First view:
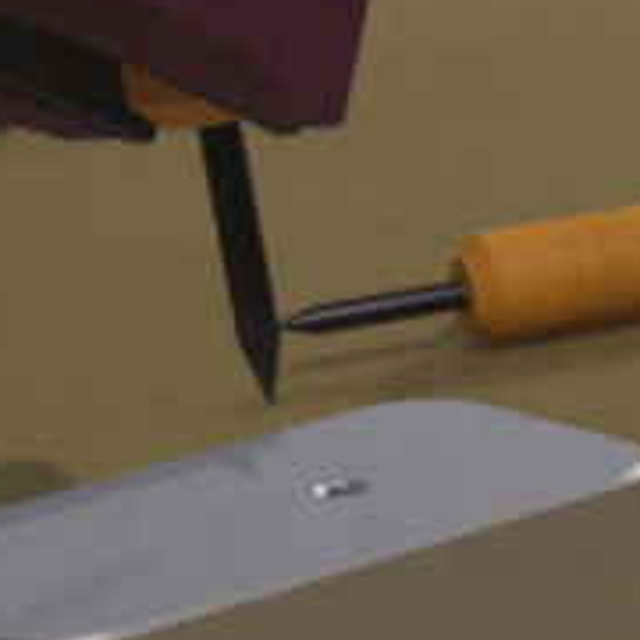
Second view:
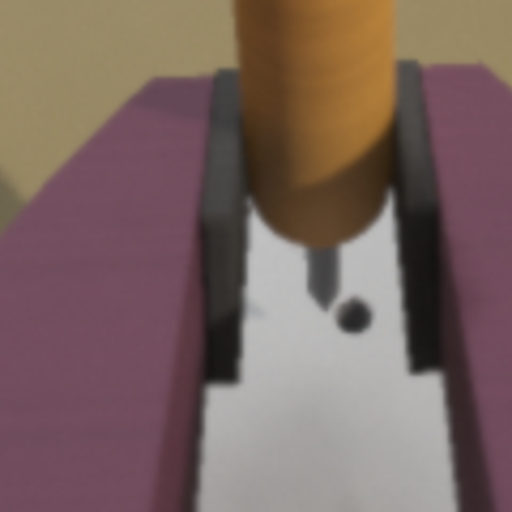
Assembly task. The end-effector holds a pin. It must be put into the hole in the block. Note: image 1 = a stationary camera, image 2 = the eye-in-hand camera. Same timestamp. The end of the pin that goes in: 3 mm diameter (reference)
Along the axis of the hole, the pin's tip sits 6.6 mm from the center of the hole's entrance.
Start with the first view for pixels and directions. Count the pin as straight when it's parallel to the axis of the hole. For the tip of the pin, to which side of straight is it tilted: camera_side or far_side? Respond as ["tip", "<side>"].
["tip", "camera_side"]

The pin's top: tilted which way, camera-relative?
Away from the camera.

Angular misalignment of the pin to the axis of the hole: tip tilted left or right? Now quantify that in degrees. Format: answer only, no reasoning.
Right, 4°

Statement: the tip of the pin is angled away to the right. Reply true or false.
true

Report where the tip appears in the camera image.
x=271, y=402

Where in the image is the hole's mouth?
x=343, y=488

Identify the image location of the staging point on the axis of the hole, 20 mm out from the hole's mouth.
x=312, y=206

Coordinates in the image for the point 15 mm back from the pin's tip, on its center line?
x=231, y=189

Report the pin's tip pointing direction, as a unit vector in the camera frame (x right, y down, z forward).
[0.16, 0.95, 0.26]

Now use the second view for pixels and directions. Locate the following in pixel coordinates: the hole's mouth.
x=354, y=315

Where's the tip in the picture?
x=325, y=310

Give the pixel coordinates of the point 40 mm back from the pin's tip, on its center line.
x=316, y=52

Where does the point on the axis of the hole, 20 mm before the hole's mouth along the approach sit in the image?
x=373, y=202

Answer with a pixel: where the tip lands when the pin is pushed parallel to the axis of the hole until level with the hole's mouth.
x=320, y=345

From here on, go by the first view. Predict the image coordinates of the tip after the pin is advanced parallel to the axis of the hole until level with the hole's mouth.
x=282, y=494
